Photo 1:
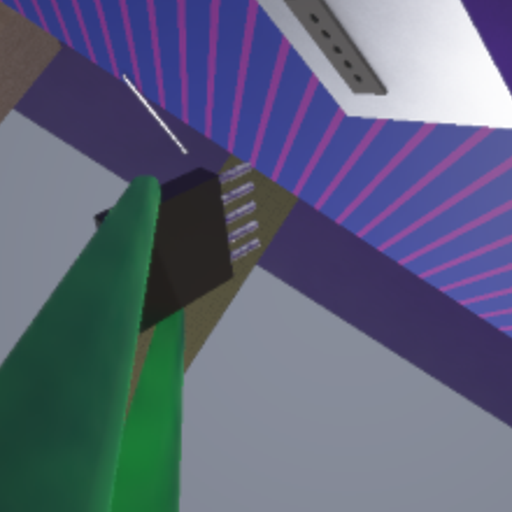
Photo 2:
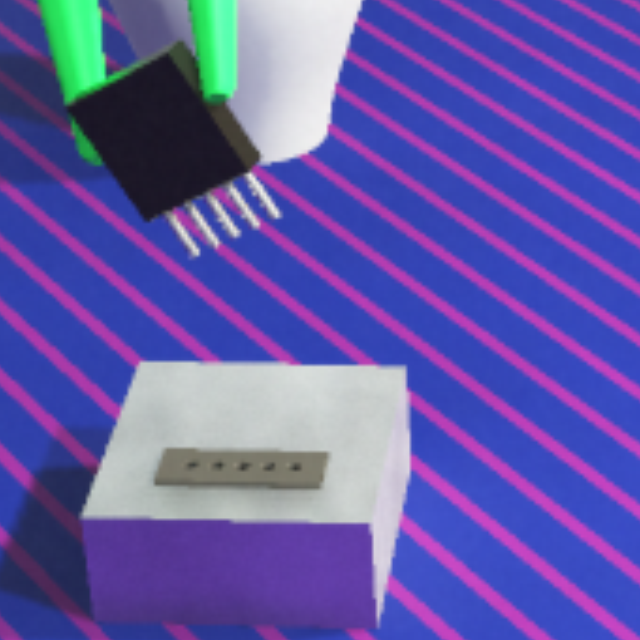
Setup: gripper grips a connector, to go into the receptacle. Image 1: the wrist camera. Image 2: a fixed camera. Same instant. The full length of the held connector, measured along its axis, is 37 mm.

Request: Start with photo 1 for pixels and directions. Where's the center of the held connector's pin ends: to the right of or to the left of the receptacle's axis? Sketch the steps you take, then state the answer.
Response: Tip at (253, 205), receptacle at (336, 49)
Gap along the axis ≈ 46.5 mm
Pushed straight in, it lands at (355, 53)
Its miss has a component of 17.8 px to the right
Scale that way ≈ 4.1 px/mm
Offset = 17.8 / 4.1 = 4.3 mm
=> Right
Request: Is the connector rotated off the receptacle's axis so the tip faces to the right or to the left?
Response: Right
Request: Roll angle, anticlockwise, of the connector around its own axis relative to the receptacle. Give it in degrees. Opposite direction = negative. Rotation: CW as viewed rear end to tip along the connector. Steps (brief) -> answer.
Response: Across its tip, its midline runs from (248, 161) to (257, 245)
Matched to the receptacle, that would run from (240, 159) to (265, 248)
So it's rolled about 15° clockwise
=> -15
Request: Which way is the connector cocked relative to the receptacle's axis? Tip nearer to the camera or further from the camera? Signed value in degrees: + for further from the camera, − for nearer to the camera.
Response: 22
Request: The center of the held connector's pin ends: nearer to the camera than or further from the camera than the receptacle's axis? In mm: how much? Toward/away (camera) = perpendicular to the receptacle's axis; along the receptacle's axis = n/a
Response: Nearer, 4.1 mm
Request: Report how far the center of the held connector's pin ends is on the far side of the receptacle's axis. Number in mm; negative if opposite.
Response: -4.1
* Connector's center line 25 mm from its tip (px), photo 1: (164, 252)
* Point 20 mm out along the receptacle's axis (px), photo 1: (294, 111)
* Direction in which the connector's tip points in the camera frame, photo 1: [0.65, -0.46, 0.60]
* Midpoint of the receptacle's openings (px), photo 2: (241, 465)
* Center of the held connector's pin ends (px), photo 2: (235, 236)
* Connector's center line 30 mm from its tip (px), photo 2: (143, 102)
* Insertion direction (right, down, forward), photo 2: [0.01, 0.82, 0.57]
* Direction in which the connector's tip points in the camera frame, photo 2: [0.52, 0.76, 0.40]
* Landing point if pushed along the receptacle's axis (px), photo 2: (253, 451)
